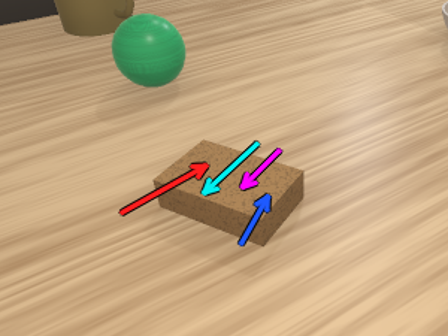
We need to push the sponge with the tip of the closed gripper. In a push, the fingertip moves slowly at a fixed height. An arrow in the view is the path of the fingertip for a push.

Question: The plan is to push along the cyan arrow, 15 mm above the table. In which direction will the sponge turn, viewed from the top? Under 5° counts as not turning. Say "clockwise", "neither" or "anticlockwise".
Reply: anticlockwise
